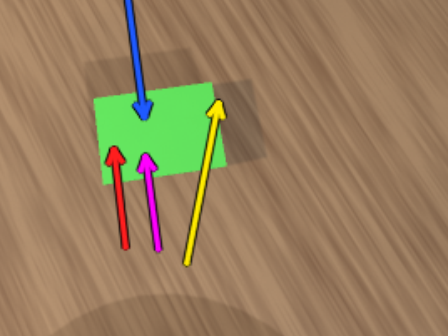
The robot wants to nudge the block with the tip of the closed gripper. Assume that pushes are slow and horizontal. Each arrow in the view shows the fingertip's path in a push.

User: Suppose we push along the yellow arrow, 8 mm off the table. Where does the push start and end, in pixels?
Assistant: From (186, 263) to (218, 102)

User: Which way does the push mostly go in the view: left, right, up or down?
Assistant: up

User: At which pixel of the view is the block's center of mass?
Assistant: (158, 134)

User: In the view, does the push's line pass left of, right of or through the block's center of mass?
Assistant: Right of it

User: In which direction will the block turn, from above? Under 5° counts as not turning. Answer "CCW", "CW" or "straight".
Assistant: CCW
